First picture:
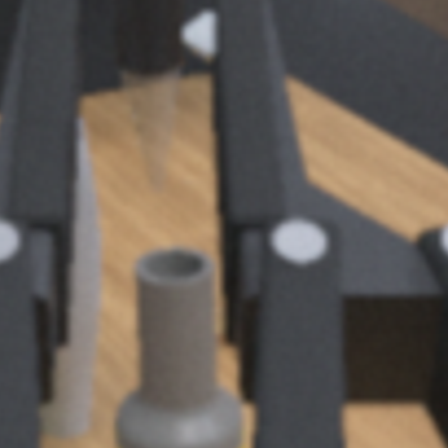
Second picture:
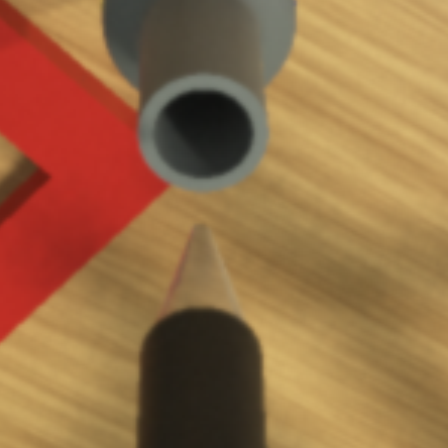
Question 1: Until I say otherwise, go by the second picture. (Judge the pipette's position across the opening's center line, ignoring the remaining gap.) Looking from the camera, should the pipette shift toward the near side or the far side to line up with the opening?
Near side
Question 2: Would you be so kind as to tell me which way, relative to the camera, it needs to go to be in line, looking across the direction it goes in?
Toward the camera
